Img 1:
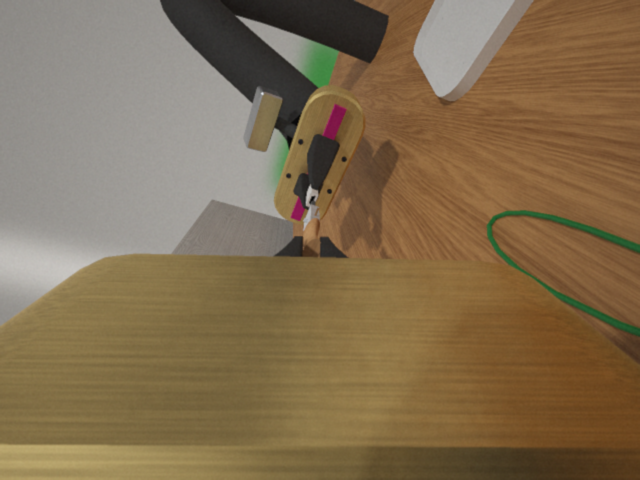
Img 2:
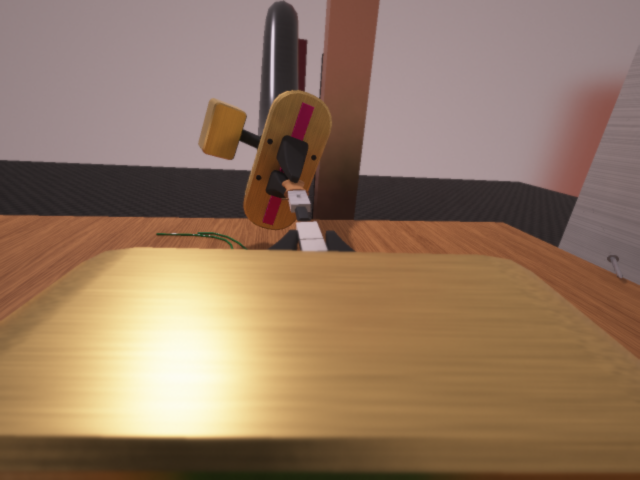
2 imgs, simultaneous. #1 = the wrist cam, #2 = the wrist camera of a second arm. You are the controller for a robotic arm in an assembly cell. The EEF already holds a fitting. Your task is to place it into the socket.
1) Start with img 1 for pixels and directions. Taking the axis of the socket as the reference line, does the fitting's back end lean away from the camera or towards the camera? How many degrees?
Towards, 0.2°
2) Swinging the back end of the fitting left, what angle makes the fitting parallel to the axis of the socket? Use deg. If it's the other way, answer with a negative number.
0.2
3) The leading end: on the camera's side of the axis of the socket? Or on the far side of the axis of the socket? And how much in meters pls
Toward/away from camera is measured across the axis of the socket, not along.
0.0000 m
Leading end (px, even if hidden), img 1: (311, 204)
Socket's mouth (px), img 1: (312, 200)
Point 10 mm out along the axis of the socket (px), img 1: (311, 205)
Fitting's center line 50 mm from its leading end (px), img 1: (310, 236)
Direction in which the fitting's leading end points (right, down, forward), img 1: [-0.01, -0.41, 0.91]
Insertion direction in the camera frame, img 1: [-0.01, -0.41, 0.91]
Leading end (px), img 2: (304, 219)
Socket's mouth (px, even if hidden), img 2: (306, 226)
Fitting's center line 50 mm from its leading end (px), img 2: (295, 191)
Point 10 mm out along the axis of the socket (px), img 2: (304, 219)
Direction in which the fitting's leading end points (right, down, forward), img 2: [0.17, 0.42, -0.89]
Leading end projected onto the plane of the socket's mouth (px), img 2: (306, 226)
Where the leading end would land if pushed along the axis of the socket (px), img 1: (312, 200)
